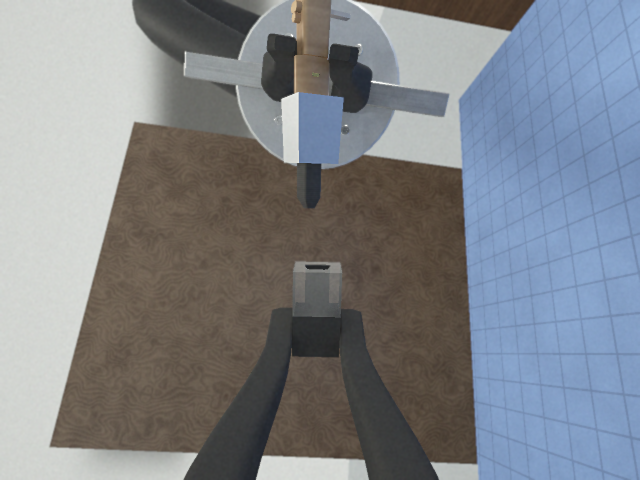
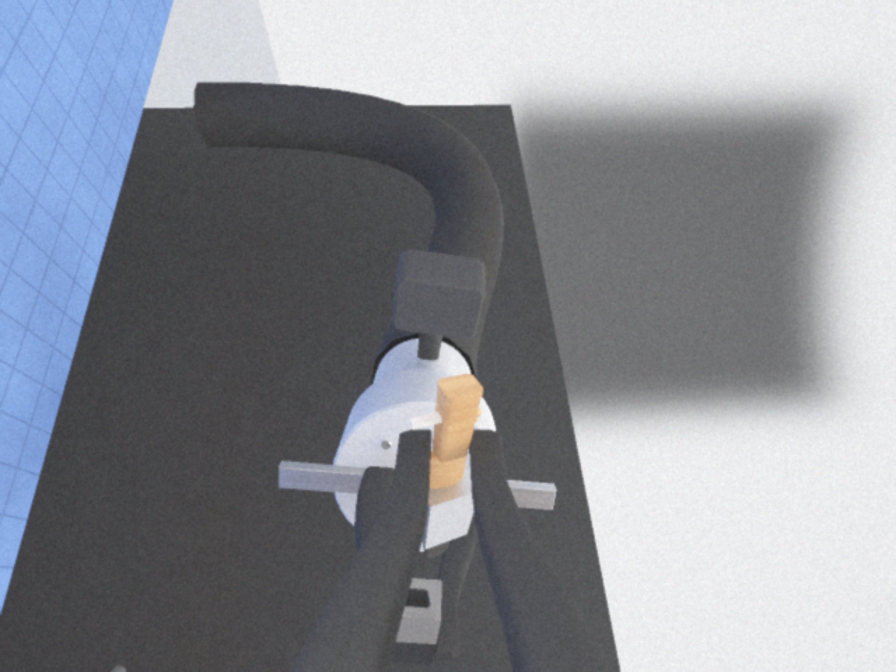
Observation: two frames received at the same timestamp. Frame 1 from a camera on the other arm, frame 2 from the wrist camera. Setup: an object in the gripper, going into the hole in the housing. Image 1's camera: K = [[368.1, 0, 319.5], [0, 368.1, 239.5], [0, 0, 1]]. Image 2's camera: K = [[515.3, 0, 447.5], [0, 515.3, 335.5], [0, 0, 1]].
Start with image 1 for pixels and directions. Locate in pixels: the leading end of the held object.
(309, 208)
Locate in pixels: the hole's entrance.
(317, 267)
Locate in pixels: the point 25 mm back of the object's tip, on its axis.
(311, 119)
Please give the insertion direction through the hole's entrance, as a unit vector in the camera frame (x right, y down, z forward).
[-0.02, 0.98, 0.20]
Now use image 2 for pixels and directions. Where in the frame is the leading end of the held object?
(432, 553)
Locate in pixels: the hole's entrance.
(416, 597)
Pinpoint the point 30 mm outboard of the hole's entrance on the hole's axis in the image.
(426, 535)
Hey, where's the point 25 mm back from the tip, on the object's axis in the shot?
(442, 495)
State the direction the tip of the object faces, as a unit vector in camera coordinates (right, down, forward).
[-0.12, 0.83, 0.55]
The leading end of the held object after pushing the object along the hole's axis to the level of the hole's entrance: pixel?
(426, 590)
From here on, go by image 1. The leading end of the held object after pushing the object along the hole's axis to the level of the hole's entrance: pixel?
(308, 269)
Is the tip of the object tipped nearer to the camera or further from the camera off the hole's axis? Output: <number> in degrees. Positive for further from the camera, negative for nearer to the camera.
0
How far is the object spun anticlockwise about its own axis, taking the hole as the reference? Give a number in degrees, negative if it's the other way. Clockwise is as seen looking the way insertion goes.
+27
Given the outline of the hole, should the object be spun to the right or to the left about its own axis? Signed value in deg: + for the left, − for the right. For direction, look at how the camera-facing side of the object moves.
+27
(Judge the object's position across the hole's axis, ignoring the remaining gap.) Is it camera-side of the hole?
Yes.
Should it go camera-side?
No.
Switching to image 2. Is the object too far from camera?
Yes
